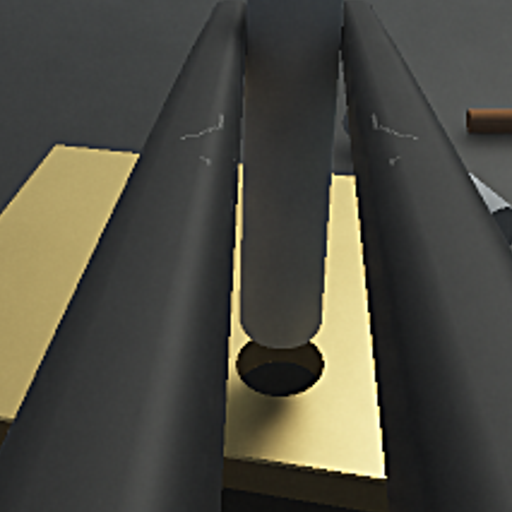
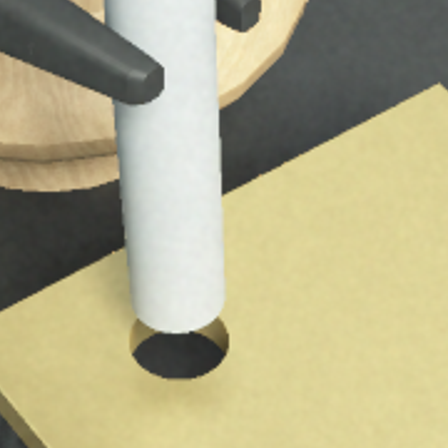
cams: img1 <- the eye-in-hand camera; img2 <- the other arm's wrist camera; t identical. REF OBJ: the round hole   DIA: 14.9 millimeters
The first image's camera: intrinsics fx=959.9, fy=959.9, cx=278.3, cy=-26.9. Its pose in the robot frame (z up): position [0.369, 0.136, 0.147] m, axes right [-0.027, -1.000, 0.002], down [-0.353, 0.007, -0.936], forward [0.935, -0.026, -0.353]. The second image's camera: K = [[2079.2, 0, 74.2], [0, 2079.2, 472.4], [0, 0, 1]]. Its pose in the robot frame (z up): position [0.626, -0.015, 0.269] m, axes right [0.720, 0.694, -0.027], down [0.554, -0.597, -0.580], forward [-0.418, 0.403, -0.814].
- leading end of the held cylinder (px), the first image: (280, 317)
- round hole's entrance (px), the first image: (279, 362)
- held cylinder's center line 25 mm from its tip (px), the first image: (286, 191)
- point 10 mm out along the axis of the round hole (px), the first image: (280, 314)
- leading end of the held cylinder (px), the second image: (177, 296)
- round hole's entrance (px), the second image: (179, 340)
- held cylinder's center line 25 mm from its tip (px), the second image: (170, 175)
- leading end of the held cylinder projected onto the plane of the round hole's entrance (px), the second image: (176, 339)
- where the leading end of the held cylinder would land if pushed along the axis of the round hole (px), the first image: (280, 364)
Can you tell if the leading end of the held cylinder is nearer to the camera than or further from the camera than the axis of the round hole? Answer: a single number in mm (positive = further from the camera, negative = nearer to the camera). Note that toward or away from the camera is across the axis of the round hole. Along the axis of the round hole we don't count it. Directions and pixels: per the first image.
-0.4
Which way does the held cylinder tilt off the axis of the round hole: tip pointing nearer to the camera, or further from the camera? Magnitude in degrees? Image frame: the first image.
further, 3°
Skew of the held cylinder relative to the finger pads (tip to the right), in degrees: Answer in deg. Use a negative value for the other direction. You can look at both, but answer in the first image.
-2
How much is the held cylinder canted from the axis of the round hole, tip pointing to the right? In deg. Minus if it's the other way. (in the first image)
-2
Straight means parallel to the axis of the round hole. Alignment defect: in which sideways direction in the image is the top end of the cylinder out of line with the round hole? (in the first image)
Right
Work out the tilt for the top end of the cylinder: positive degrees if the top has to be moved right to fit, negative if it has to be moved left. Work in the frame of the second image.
+3°
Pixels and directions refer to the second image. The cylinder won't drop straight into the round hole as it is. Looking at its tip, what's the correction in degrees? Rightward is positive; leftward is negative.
-3°
